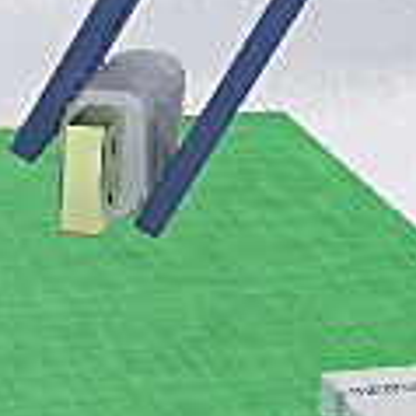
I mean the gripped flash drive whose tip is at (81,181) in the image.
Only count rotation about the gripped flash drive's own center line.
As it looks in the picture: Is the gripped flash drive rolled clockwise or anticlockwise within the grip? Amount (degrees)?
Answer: 27.3° anticlockwise
